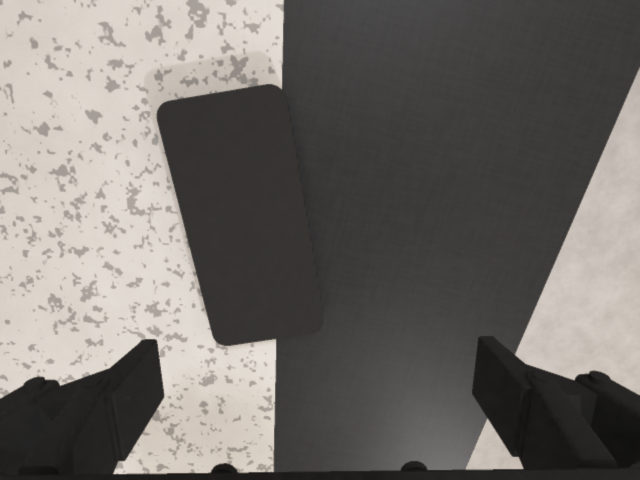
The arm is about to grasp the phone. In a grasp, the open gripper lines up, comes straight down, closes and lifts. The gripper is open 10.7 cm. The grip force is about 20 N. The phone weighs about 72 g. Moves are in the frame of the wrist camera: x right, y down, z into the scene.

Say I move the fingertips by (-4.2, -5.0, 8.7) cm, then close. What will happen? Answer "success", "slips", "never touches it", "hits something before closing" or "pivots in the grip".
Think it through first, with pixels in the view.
Open fingertips: (156, 229) and (338, 228)
Their height above the table: 0.5 cm
Way in: clear.
The fingers overlap it by 0.3 cm from their tips.
Width at the pads: 7.3 cm
Once gripped, the pads press on it about 10° from head-on.
Weight: about 72 g
Center of mass: (247, 225), 0.2 cm horizontally from the middle of where it's gripped
The pads can hold that.
Answer: success
